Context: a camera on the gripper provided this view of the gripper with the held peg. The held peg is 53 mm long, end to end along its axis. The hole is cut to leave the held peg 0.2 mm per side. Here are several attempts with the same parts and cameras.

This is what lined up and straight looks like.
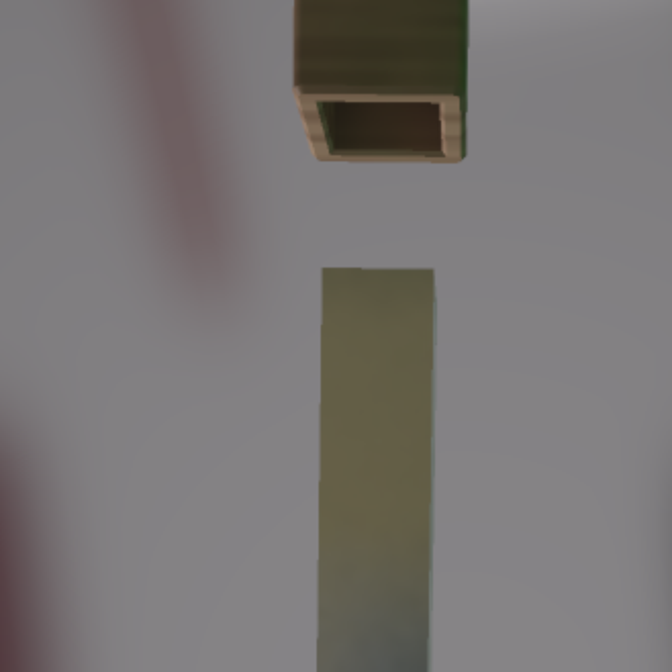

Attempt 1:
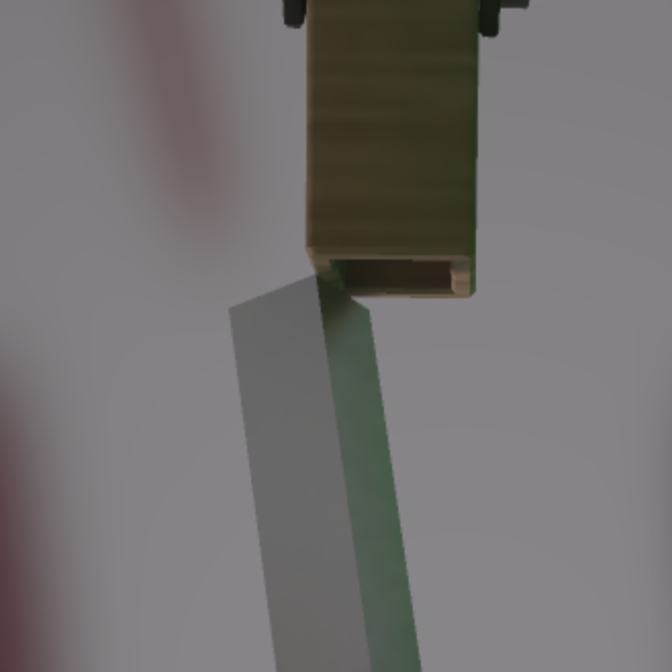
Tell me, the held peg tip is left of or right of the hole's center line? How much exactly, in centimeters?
left, 0.7 cm
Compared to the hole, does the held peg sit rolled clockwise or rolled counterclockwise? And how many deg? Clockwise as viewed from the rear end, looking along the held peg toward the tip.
counterclockwise, 24.9°
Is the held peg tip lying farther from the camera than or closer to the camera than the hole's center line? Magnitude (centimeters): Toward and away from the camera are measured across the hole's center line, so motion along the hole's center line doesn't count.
farther, 0.5 cm
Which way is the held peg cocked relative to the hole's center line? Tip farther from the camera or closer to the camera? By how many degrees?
farther, 11.4°
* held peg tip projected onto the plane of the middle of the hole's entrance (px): (300, 290)

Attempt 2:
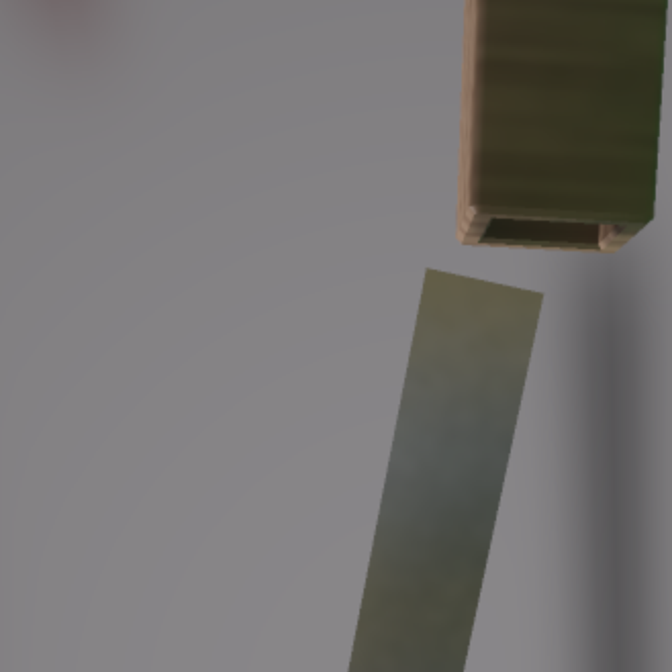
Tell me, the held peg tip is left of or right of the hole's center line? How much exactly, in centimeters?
left, 0.4 cm
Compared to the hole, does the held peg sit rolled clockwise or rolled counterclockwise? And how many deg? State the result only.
counterclockwise, 5.5°
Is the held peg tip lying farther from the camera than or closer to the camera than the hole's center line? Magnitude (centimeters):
0.0 cm
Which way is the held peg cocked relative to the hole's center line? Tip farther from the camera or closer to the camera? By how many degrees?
closer, 0.2°
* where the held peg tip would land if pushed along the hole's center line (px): (487, 232)

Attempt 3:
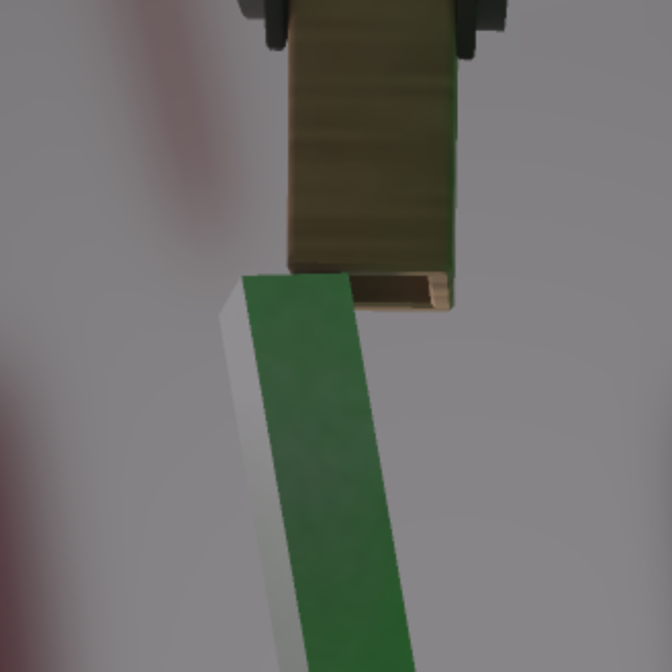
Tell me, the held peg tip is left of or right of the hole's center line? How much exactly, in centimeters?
left, 0.7 cm
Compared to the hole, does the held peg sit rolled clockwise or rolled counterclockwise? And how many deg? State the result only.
clockwise, 23.3°
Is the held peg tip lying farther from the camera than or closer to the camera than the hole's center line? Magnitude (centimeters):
closer, 0.3 cm
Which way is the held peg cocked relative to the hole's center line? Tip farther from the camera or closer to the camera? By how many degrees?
farther, 4.2°
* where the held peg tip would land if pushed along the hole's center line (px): (282, 277)

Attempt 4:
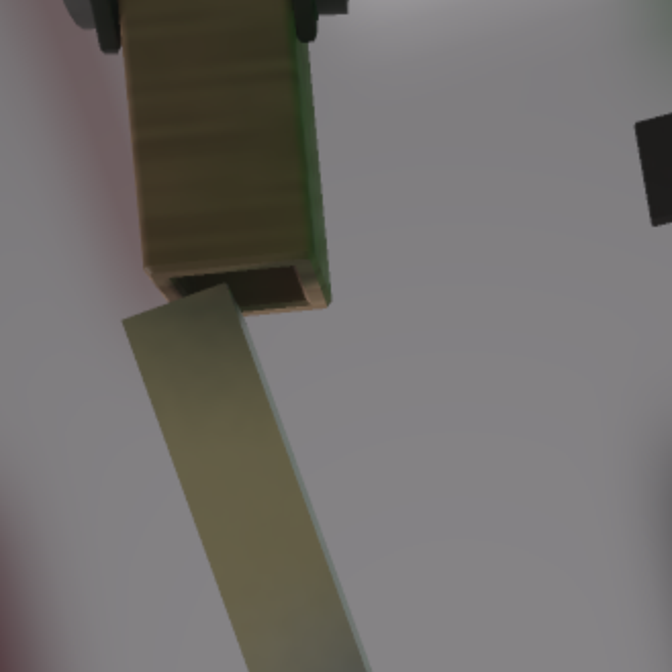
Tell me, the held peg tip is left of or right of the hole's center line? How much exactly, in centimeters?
left, 0.4 cm
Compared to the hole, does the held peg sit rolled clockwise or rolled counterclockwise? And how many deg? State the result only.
clockwise, 0.9°
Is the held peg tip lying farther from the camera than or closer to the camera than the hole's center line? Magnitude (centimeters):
farther, 0.2 cm
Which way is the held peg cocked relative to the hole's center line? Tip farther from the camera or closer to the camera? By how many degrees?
farther, 3.4°
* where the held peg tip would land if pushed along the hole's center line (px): (183, 302)

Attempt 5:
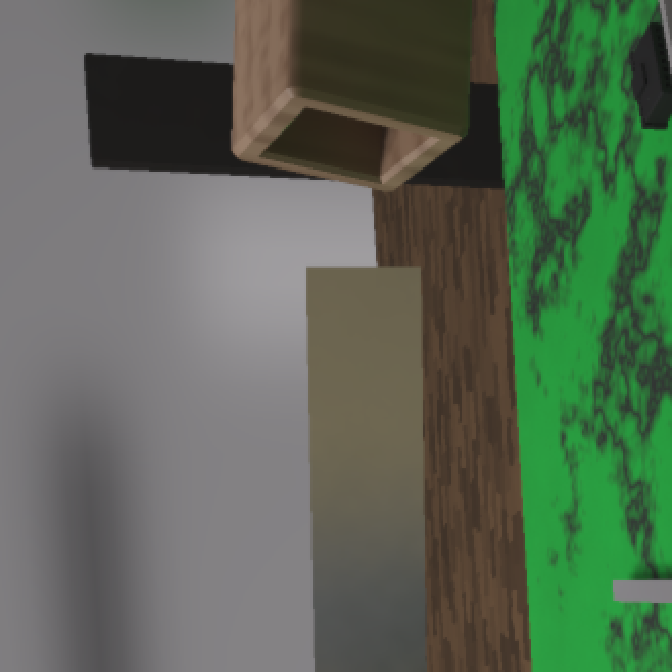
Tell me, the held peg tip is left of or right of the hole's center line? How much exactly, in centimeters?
right, 0.1 cm
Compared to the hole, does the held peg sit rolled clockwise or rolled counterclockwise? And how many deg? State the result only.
counterclockwise, 24.0°
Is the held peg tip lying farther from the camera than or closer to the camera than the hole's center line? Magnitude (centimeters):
farther, 0.9 cm
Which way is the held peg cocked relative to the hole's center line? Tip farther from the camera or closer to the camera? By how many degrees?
closer, 1.2°
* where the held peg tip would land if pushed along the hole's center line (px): (366, 201)

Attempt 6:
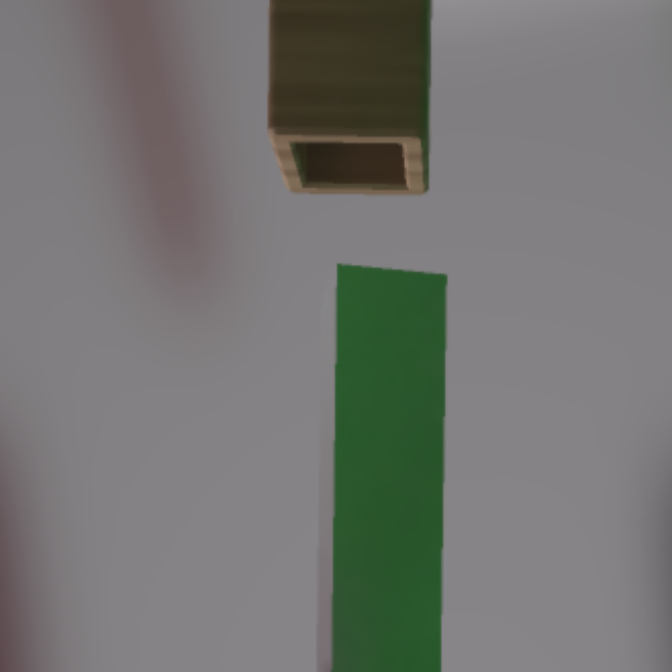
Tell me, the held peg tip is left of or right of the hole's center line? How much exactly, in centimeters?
right, 0.2 cm
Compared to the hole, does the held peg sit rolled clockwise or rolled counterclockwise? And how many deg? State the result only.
clockwise, 13.8°
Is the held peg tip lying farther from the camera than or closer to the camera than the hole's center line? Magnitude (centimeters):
closer, 0.8 cm
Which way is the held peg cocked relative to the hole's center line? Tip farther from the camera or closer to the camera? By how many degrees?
0.0°
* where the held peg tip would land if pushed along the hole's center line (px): (384, 121)

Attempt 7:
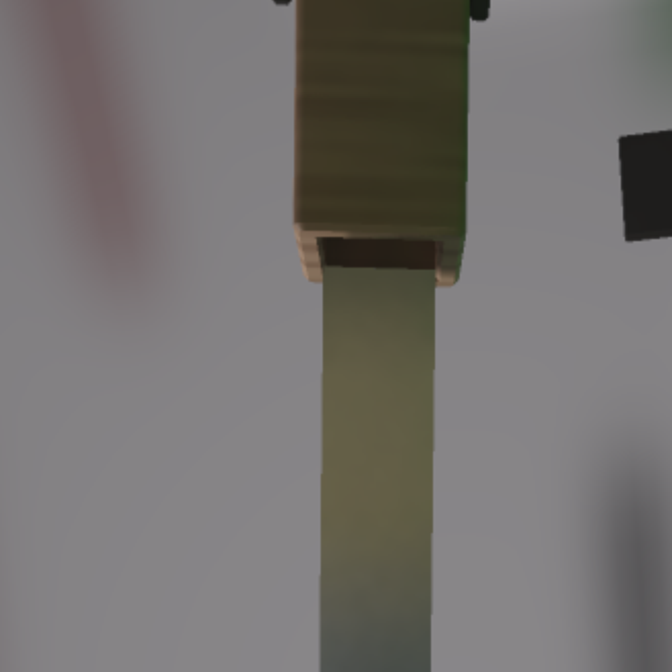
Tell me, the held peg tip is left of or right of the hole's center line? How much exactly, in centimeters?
0.0 cm
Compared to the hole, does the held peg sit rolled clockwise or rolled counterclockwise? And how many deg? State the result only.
0.0°
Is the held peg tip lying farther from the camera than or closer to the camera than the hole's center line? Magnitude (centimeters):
0.0 cm
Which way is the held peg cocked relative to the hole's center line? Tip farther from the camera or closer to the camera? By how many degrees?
closer, 0.1°
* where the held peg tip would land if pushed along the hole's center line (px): (380, 260)
